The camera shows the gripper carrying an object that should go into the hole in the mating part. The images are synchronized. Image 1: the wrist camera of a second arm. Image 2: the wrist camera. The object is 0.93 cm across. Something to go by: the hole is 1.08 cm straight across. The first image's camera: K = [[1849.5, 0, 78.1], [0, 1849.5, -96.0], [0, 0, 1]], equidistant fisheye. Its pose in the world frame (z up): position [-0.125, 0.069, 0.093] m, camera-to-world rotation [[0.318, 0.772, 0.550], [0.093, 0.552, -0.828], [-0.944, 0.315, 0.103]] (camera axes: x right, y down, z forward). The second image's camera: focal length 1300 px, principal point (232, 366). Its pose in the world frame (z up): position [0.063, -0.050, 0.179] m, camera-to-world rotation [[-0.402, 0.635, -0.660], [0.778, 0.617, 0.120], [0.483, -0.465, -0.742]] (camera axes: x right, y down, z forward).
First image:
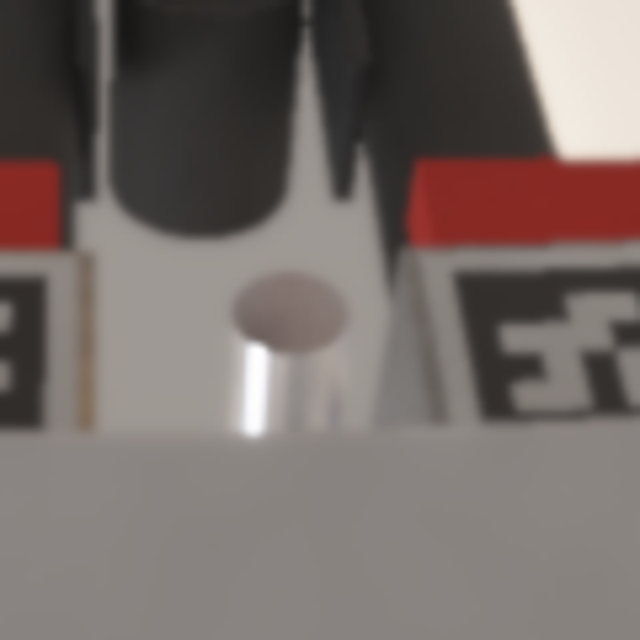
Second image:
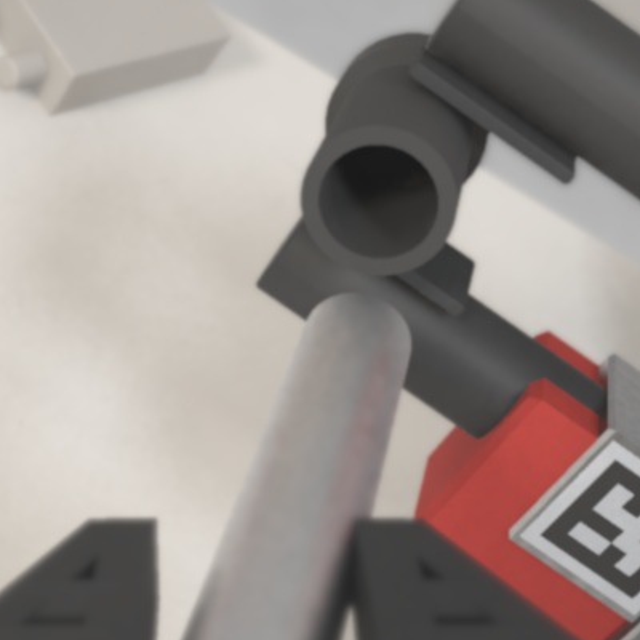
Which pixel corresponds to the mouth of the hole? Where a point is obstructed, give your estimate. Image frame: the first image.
(198, 177)
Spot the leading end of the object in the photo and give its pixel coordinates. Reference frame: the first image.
(290, 312)
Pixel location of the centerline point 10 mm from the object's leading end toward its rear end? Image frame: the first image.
(285, 396)
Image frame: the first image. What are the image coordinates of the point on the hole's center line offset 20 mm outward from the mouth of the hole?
(188, 352)
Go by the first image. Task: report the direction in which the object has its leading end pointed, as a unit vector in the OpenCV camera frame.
[-0.03, -0.84, -0.54]
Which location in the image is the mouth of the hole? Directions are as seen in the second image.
(377, 202)
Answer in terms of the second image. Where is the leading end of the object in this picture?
(357, 341)
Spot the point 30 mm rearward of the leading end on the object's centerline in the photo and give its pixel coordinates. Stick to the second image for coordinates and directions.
(290, 554)
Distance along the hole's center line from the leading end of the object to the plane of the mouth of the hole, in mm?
10.4 mm
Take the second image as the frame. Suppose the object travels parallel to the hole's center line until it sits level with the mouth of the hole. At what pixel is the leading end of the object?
(373, 292)
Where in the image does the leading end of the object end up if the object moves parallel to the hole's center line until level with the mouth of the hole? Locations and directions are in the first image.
(300, 217)
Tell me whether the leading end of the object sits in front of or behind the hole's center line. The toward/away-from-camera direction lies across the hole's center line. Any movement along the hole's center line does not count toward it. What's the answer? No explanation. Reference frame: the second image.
Behind
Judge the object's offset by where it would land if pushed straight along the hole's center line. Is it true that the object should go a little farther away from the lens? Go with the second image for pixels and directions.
No
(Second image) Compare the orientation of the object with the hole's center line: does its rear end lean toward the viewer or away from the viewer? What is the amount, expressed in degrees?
Away, 2 deg
